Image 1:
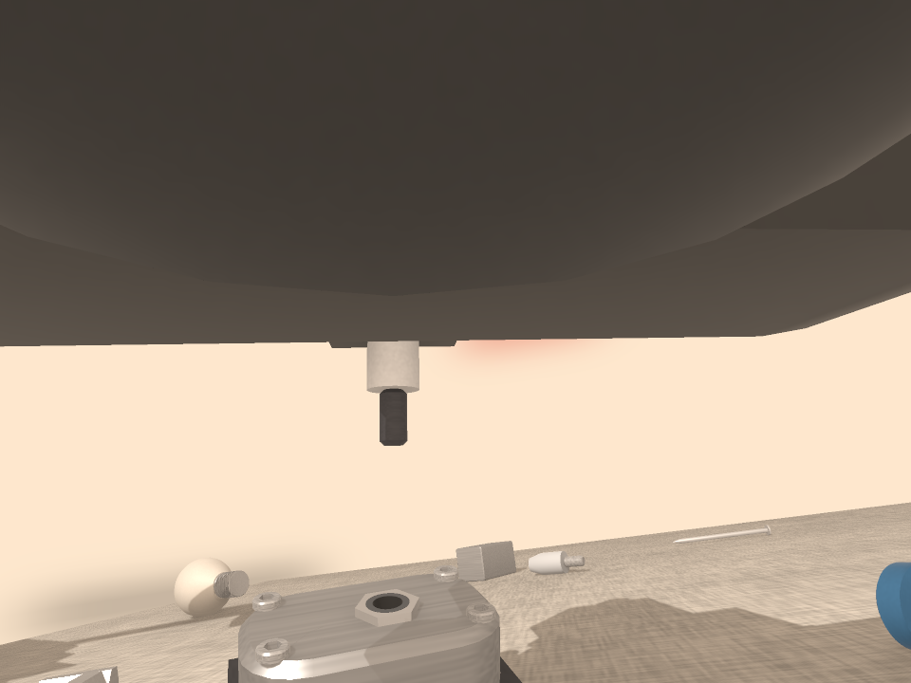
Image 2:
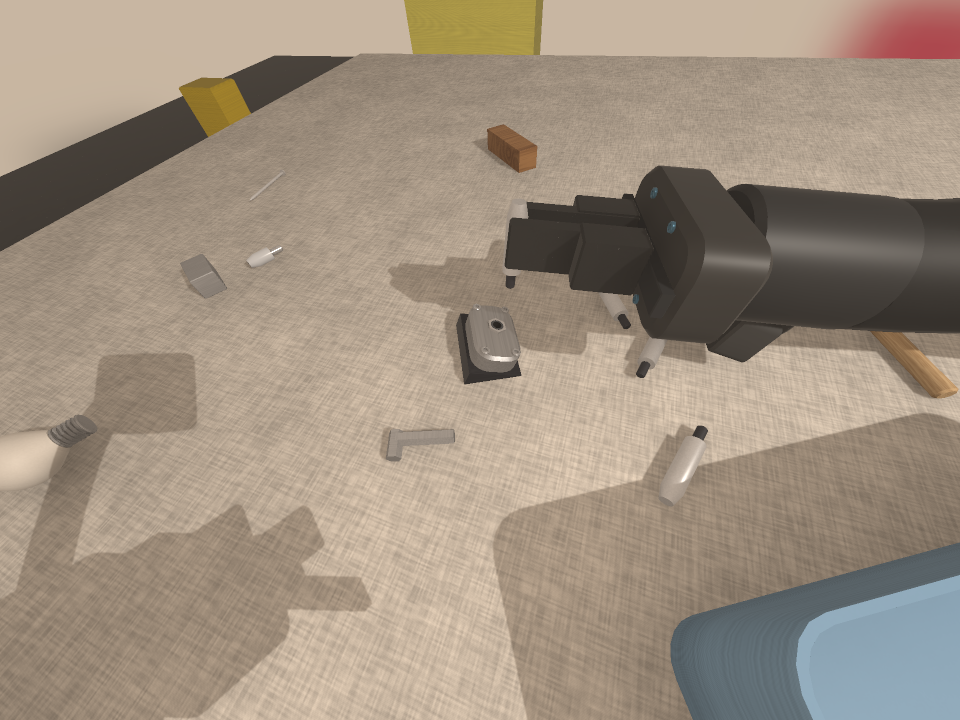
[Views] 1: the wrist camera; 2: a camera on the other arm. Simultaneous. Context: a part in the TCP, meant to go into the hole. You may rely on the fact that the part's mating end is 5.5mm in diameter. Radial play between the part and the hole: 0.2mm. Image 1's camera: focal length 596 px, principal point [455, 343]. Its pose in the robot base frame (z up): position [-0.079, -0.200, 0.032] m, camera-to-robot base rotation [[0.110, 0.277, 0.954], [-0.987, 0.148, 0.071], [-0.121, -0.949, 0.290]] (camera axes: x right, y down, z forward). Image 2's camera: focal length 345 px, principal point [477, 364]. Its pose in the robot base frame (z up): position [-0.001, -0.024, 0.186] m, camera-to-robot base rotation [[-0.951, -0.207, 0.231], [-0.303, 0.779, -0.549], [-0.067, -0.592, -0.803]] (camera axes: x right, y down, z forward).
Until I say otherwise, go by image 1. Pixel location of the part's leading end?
[393, 445]

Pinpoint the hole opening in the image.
[387, 602]

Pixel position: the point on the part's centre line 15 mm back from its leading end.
[393, 370]

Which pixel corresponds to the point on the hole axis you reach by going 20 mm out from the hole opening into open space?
[386, 500]

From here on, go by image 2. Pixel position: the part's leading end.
[509, 286]

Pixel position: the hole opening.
[497, 324]

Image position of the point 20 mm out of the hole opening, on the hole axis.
[506, 302]

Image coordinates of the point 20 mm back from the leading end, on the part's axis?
[513, 256]

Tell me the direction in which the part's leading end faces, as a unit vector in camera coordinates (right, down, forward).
[-0.02, 0.65, 0.76]

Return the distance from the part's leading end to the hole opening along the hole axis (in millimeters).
30.3

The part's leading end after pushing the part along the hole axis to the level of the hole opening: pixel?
[494, 322]

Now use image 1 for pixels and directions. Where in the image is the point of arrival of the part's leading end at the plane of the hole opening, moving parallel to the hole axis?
[395, 598]

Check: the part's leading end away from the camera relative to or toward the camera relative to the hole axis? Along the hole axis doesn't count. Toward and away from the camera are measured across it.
Away

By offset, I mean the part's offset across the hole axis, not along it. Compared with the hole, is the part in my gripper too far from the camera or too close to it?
It's too far from the camera.

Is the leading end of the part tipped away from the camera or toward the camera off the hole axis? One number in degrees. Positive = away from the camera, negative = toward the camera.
-13.7

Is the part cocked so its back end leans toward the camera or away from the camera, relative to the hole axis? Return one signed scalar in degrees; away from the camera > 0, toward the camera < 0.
13.7

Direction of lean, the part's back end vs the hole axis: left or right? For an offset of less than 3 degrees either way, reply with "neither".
neither

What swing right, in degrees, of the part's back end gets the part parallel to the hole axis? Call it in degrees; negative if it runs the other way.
-0.6

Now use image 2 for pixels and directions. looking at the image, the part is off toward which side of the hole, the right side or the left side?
the left side
